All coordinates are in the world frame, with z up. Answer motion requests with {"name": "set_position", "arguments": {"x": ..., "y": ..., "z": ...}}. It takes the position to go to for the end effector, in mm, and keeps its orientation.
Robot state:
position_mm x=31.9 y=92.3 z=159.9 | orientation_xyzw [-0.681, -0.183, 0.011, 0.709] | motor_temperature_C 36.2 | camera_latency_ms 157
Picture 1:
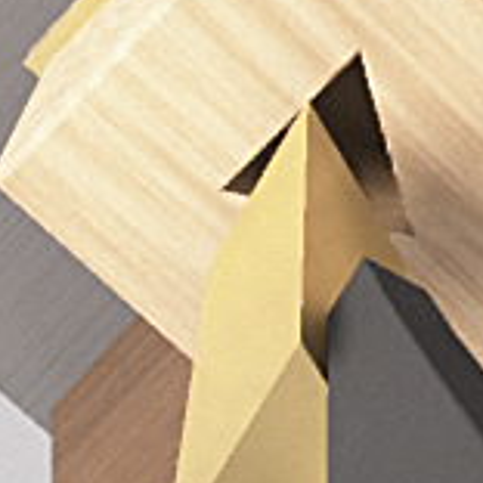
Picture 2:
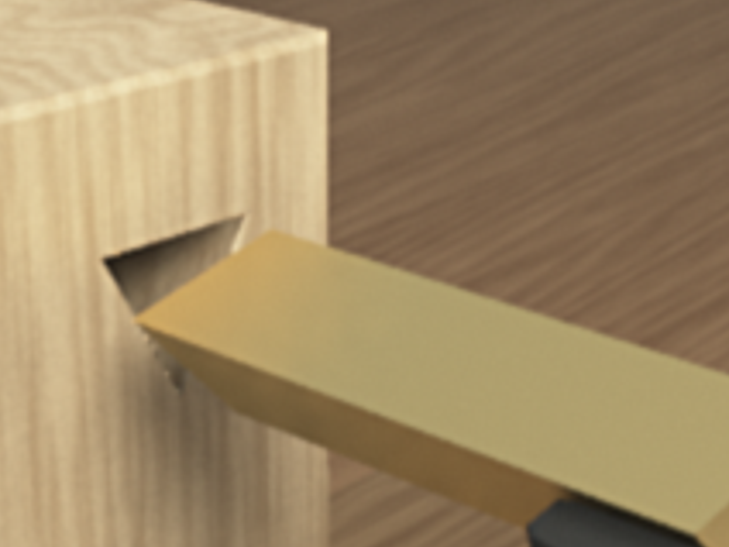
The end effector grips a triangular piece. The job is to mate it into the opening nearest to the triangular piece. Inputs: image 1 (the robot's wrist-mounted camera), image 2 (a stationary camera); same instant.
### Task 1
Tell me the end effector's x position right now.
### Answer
31.9
